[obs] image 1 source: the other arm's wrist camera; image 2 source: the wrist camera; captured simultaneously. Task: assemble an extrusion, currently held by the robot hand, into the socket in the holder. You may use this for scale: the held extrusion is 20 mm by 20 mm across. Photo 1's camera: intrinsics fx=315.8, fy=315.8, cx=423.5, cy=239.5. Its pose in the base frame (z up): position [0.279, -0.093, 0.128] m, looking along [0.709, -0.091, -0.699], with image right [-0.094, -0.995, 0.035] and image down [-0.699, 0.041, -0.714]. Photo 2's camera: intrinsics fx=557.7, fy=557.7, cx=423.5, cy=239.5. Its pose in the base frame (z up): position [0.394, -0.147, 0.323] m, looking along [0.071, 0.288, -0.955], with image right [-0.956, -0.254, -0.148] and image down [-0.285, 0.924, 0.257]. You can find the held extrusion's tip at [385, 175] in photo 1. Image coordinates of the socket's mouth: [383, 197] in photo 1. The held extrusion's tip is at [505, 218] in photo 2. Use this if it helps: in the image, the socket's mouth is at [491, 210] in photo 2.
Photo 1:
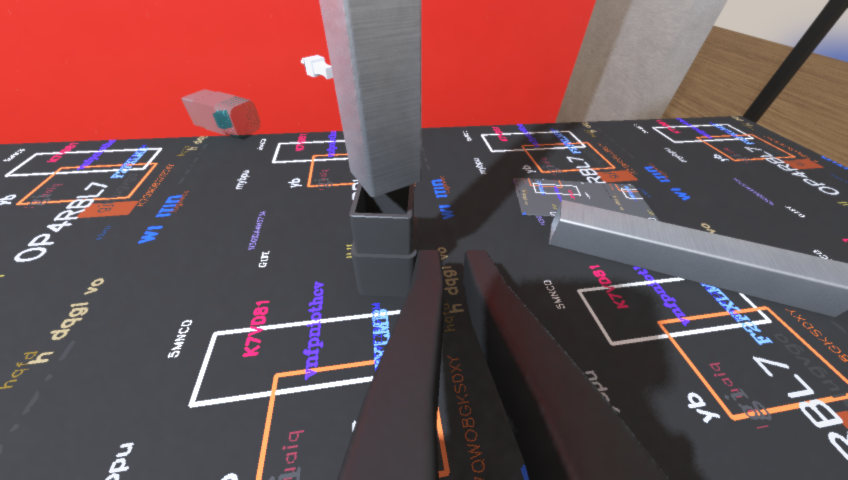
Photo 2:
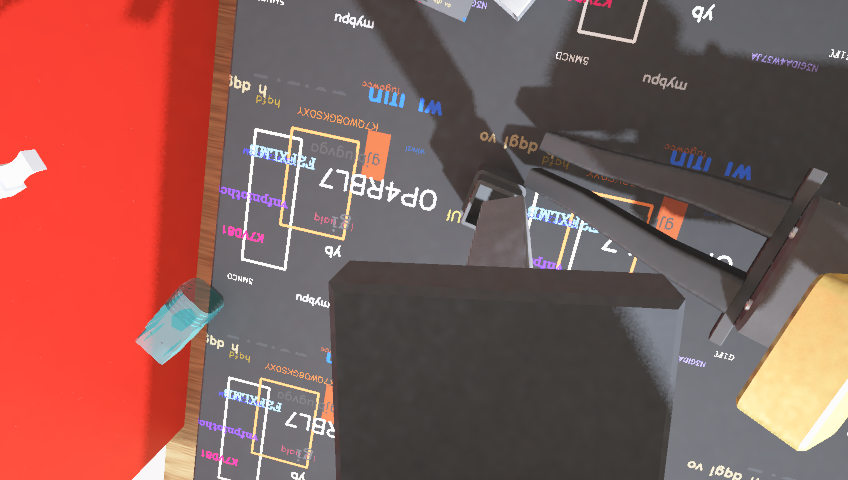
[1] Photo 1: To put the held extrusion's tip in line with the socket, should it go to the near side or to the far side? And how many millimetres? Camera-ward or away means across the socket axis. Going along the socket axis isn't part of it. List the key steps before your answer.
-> Photo 1: leading end at [385, 175], socket at [383, 197]
Photo 2: leading end at [505, 218], socket at [491, 210]
Let g be the gap along the axis, d the offset away from photo 1's camera, and s the offset to the right in photo 1
s ≈ 1.2 mm
In photo 1 it looks 8.1 mm out along the axis: 0.8 g + 0.6 d = 8.1
In photo 2 it looks 7.2 mm across the axis (right is positive): -0.99 d + 0.11 s = 7.2
Solving: g = 15.5 mm, d = -7.1 mm
=> far side, 7.1 mm
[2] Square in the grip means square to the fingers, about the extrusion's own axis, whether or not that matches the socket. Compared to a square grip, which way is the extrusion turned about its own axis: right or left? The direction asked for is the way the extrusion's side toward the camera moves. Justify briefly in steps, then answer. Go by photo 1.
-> Across its leading end, its midline runs from [359, 183] to [409, 167]
Square in the fingers, that would run from [358, 180] to [411, 169]
So it's rolled about 11° right
=> right
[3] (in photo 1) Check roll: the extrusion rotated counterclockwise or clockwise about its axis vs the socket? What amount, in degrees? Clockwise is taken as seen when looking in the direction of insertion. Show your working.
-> Across its leading end, its midline runs from [359, 183] to [409, 167]
Matched to the socket, that would run from [357, 174] to [413, 175]
So it's rolled about 32° counterclockwise
=> counterclockwise, 32°
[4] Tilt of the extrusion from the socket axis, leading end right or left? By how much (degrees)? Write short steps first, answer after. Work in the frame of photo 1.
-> Leading end at [385, 175]
50 mm back along its center line: [369, 5]
If it were straight, that would be at [375, 5]
The difference has a component of 6.0 px left
At about 4.01 px/mm, that's 6.0 / 4.01 = 1.5 mm
Its back end leans asin(1.5 / 50) = 2° that way, so its leading end points right
=> right, 2°
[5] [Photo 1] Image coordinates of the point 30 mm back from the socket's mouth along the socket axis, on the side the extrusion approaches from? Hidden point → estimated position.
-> [378, 127]
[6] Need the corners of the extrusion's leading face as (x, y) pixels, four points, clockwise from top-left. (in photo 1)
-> [349, 169], [397, 155], [423, 180], [371, 197]
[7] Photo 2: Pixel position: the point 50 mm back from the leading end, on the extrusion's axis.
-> [503, 251]
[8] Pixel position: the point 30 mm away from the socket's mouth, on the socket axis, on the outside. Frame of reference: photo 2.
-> [489, 224]
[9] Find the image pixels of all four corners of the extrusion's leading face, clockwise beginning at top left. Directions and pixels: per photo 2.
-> [481, 201], [524, 195], [530, 236], [488, 242]
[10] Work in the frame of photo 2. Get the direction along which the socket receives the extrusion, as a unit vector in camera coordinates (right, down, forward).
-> [0.15, -0.26, 0.96]
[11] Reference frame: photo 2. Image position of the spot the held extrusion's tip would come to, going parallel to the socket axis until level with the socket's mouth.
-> [506, 212]
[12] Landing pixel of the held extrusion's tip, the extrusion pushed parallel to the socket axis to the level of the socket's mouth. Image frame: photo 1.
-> [387, 208]
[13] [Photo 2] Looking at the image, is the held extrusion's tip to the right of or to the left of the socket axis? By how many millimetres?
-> right, 7.2 mm
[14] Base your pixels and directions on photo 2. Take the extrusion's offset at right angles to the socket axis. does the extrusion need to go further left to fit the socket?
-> yes
